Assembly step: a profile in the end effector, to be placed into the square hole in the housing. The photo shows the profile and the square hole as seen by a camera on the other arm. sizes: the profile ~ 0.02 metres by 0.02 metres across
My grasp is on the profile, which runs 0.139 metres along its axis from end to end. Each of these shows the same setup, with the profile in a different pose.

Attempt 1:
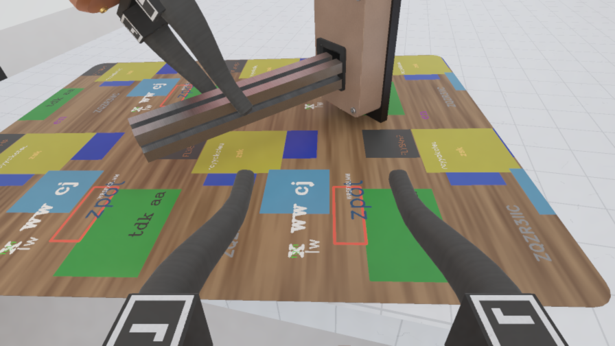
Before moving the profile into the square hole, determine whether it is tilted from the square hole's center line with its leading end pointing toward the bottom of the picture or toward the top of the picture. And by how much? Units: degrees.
1.6° up

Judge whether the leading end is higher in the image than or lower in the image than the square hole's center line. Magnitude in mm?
4.7 mm lower

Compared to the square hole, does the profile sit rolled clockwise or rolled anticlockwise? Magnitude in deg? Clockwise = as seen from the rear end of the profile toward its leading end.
5.1° clockwise

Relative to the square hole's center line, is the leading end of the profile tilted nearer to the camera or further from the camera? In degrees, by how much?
5.3° nearer
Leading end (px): (334, 70)

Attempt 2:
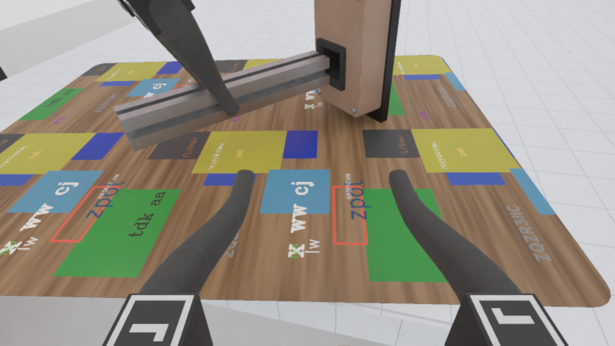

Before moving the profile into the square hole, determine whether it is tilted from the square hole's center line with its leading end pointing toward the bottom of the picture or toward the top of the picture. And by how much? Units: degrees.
0.0°

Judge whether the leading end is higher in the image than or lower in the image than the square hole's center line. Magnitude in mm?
0.0 mm

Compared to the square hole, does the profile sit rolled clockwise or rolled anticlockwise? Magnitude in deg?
0.0°

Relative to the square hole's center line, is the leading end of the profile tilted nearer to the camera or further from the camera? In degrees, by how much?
0.0°
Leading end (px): (321, 67)

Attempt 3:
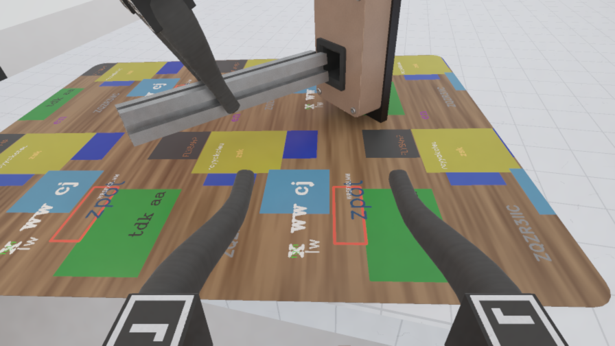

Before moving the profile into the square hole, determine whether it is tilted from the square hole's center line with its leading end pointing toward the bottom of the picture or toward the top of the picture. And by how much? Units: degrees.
0.1° down

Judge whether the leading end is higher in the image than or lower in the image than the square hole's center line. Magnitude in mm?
1.7 mm higher

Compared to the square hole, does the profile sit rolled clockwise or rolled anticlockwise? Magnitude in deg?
7.6° anticlockwise

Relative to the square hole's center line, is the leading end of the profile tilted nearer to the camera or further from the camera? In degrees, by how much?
0.2° further
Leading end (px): (319, 65)

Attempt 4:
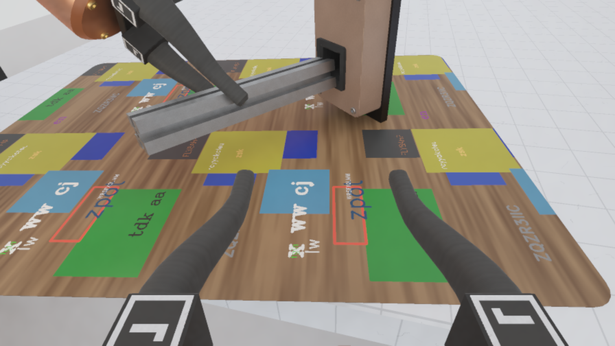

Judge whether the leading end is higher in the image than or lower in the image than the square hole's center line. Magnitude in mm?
4.2 mm lower

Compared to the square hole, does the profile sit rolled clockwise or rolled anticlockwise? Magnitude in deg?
9.4° anticlockwise

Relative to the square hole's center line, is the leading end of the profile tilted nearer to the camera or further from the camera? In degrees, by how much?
4.7° further
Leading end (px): (326, 71)

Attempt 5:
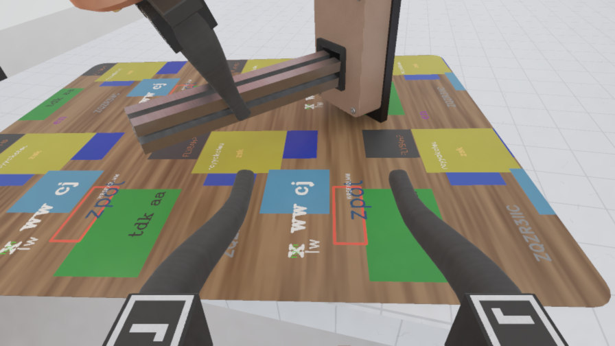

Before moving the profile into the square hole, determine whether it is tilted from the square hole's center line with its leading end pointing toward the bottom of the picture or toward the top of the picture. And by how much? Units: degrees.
0.0°

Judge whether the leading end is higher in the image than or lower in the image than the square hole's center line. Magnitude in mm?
2.9 mm lower

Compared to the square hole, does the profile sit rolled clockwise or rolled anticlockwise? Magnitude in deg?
8.1° clockwise

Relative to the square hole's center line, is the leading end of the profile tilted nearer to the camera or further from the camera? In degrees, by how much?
0.0°
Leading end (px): (330, 68)

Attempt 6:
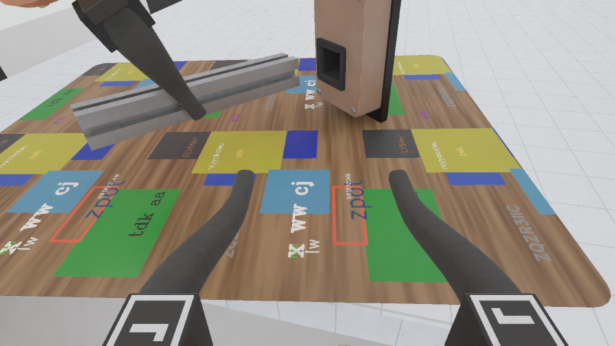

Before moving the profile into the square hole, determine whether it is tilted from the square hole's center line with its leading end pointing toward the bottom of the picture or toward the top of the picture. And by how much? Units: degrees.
1.0° down

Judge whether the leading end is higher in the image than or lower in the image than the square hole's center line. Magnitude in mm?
5.1 mm higher

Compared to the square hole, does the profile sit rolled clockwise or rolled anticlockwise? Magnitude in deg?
3.1° anticlockwise

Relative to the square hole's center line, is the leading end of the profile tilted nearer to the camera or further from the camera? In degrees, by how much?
3.5° further
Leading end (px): (291, 69)

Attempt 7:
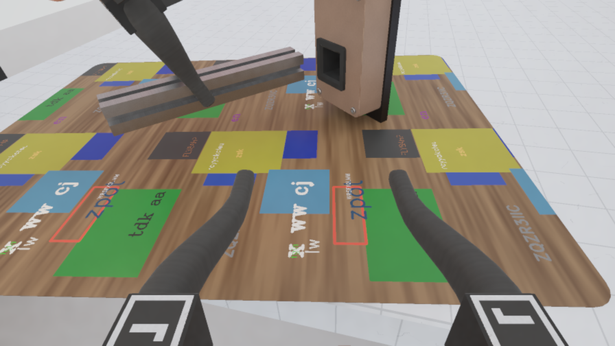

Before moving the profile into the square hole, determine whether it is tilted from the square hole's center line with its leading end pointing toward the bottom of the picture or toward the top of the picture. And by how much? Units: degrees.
1.0° down

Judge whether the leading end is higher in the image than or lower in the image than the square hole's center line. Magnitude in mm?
8.1 mm higher

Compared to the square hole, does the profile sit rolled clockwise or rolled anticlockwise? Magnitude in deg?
2.0° clockwise

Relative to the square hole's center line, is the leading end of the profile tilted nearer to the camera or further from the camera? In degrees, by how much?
2.8° nearer
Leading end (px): (297, 63)

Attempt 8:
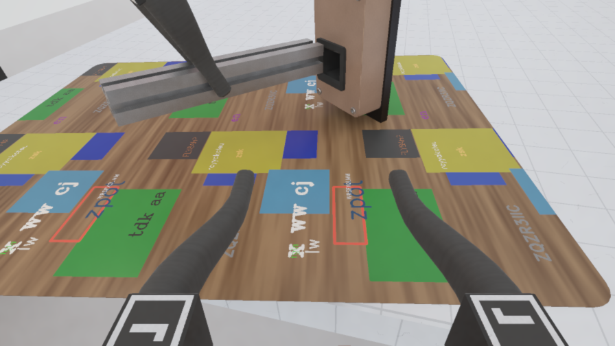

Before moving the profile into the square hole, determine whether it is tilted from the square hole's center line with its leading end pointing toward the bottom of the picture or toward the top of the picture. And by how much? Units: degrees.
2.5° down

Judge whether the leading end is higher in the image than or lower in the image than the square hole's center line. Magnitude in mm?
9.4 mm higher

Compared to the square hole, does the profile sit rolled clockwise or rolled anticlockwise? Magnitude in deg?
0.0°

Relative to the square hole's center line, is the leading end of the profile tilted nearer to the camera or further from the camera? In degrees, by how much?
2.4° further
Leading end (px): (314, 55)
